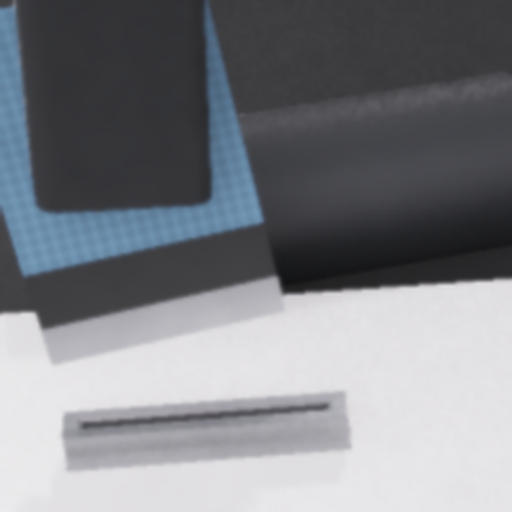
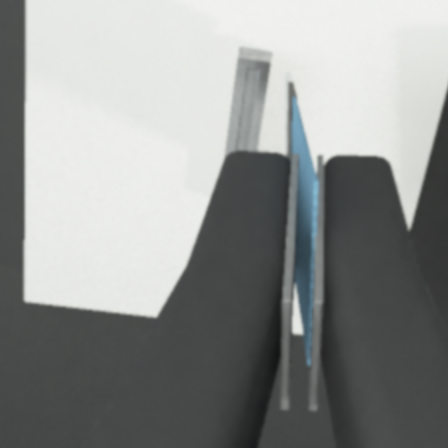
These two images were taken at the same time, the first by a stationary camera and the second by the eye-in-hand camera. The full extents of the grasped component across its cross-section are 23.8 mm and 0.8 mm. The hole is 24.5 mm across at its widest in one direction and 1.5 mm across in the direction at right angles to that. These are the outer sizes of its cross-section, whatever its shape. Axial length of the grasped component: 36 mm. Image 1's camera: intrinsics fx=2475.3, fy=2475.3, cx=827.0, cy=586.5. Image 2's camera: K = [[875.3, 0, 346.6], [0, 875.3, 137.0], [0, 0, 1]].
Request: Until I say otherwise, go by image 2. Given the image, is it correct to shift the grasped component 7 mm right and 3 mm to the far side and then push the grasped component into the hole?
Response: No. That move goes the wrong way. Tilt the grasped component's back end 6° left and 7° to the far side, pivoting on its tip. Twist it 7° clockwise, as seen from its back end. Move the grasped component 7 mm left and 3 mm to the far side. Then push it straight in.
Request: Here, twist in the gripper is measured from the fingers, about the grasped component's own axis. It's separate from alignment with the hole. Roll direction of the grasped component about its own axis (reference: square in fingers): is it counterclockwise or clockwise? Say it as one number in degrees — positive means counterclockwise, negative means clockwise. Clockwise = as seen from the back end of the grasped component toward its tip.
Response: 0
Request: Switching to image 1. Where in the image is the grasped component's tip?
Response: (169, 337)
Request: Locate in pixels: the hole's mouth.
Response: (205, 414)
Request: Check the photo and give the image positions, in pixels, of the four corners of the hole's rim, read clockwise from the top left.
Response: (80, 419), (328, 401), (328, 408), (80, 427)
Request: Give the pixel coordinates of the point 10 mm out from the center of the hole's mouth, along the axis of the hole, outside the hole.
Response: (193, 328)
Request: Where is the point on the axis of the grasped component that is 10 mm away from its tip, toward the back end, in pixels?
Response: (144, 247)
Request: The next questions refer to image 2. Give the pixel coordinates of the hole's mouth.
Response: (242, 141)
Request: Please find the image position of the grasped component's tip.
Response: (287, 148)
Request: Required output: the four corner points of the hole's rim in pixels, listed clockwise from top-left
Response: (248, 69), (257, 71), (237, 207), (228, 206)
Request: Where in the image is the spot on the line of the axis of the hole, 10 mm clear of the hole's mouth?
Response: (237, 175)
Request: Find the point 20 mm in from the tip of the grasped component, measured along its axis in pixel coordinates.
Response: (299, 211)
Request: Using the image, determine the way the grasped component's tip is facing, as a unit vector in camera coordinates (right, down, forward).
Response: [-0.14, -0.39, 0.91]
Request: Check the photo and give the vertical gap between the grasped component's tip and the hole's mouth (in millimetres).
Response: 5
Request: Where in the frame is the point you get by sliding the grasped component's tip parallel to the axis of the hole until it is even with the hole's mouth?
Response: (288, 131)
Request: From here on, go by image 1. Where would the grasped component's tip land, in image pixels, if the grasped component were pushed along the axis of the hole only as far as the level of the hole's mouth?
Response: (176, 381)
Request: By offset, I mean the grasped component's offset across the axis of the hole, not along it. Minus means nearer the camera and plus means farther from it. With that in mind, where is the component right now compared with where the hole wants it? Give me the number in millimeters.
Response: +7 mm
